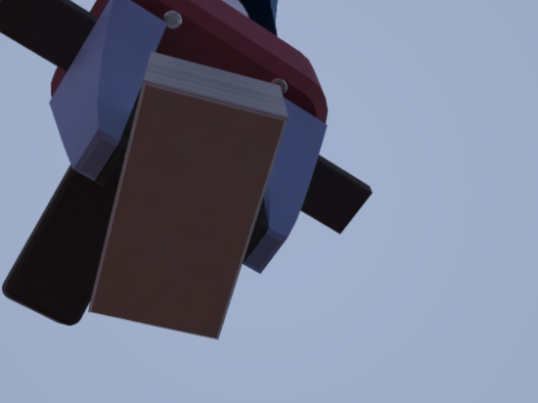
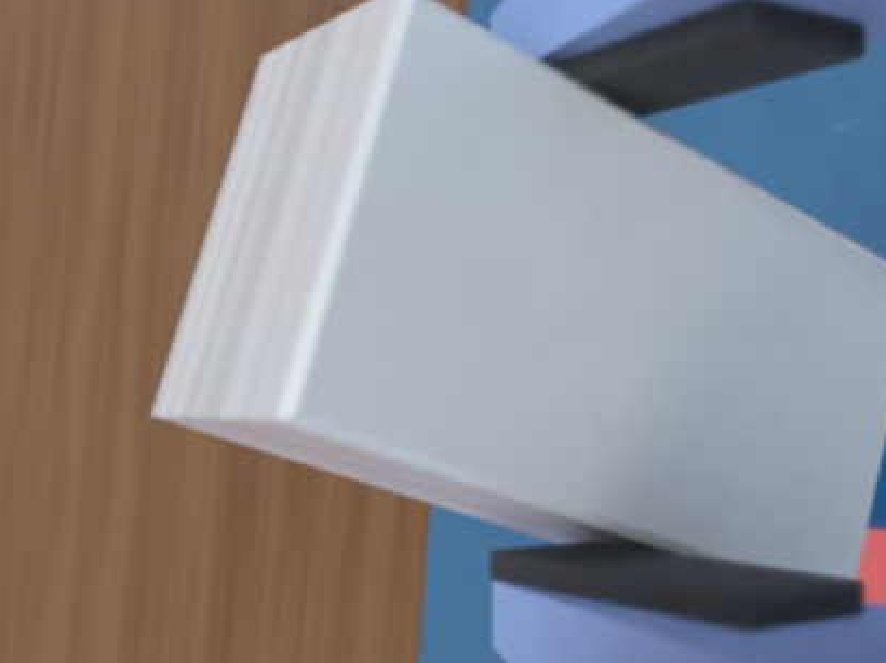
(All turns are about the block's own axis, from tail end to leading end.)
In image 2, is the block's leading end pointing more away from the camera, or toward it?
away
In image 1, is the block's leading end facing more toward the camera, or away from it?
toward
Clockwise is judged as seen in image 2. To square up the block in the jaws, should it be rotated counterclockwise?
yes
